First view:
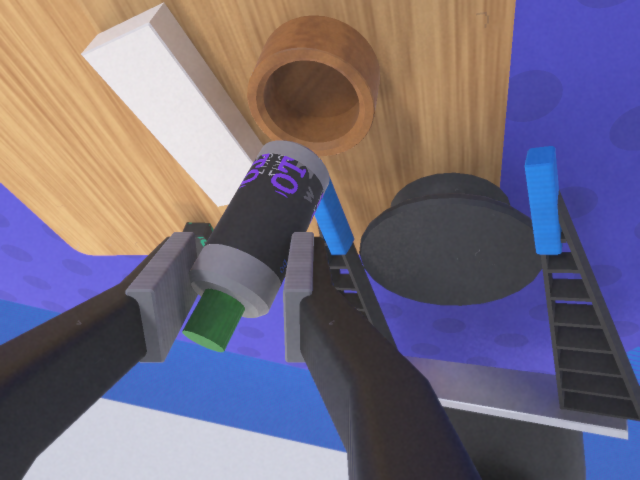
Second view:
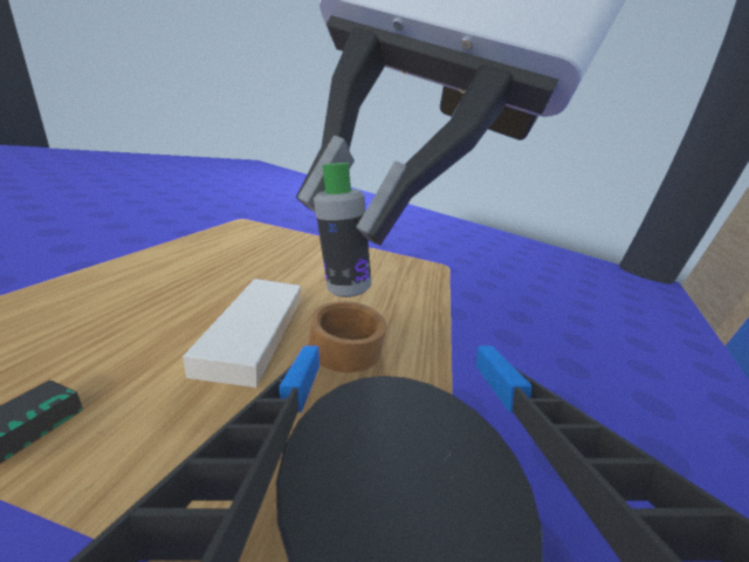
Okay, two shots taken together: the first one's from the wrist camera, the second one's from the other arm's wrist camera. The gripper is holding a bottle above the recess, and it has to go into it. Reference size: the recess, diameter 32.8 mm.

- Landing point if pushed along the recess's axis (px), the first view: (309, 118)
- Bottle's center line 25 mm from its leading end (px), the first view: (263, 226)
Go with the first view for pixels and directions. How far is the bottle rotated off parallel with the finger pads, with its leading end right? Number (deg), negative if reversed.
21
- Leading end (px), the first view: (297, 163)
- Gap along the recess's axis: 21.8 mm
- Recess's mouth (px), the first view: (309, 108)
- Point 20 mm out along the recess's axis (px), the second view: (353, 288)
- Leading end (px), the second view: (349, 288)
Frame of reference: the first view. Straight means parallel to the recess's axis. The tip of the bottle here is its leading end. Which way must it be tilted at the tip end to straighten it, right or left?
left
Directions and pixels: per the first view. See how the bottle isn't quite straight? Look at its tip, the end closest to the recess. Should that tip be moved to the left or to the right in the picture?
Left
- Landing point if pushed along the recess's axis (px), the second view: (345, 323)
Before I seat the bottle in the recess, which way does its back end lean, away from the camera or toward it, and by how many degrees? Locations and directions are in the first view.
Away from the camera, by 9 degrees.
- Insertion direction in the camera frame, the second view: [-0.16, 0.89, 0.42]
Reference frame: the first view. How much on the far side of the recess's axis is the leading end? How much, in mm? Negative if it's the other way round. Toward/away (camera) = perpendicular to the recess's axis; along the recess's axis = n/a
4.2
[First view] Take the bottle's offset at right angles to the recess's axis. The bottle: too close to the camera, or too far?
Too far
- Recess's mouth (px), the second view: (349, 319)
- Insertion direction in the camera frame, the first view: [0.17, -0.79, 0.58]
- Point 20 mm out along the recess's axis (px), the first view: (298, 149)
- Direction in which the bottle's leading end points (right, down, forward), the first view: [0.36, -0.81, 0.47]
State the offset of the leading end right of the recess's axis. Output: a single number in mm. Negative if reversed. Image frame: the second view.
-2.1
